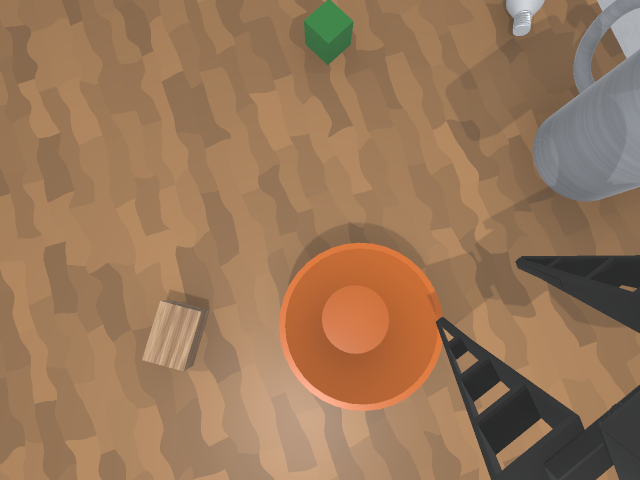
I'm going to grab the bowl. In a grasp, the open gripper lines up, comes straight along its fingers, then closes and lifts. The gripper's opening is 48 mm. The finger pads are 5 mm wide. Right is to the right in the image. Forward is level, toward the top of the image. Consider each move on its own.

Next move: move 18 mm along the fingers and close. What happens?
The fingers miss it, and close on air.

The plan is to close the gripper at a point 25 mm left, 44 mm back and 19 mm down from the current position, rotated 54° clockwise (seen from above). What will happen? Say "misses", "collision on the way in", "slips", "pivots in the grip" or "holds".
misses

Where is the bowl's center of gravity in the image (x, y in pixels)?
[357, 320]

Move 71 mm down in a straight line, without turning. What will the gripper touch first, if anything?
The bowl

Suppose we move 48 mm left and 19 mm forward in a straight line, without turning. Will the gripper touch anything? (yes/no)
no

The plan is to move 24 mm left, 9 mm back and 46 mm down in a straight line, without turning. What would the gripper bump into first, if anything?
Nothing
